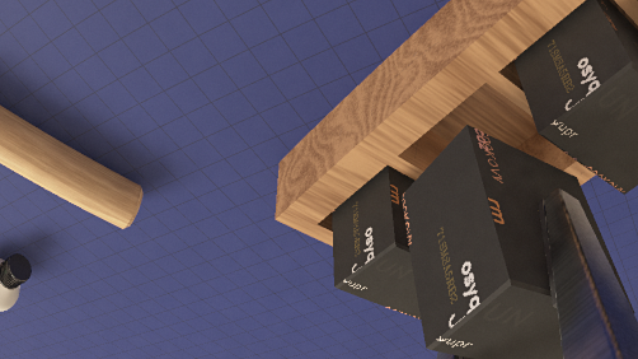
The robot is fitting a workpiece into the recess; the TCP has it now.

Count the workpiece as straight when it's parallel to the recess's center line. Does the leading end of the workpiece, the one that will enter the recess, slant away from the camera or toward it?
away

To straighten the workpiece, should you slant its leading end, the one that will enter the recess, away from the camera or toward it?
toward

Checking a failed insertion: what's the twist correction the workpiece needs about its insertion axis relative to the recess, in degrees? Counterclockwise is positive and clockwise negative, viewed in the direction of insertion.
-8°

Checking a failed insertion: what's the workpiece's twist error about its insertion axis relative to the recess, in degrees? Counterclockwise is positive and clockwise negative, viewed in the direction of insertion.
8°

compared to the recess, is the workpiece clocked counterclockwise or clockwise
counterclockwise

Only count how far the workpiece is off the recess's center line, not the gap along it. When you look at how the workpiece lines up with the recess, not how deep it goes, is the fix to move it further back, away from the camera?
Yes

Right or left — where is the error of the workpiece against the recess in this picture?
Left

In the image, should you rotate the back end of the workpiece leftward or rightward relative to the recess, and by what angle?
Leftward, 2°
